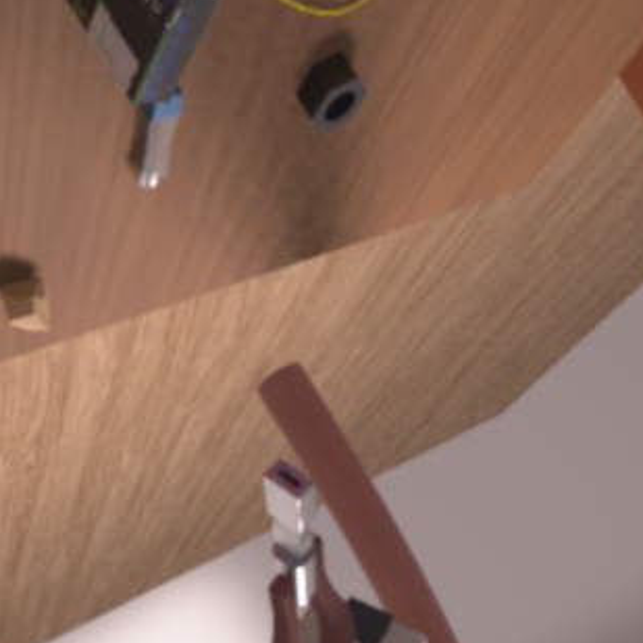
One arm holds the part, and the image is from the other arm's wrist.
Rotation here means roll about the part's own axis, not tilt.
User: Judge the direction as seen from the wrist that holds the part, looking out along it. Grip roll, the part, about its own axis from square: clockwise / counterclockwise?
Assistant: counterclockwise

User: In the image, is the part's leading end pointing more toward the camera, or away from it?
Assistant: toward
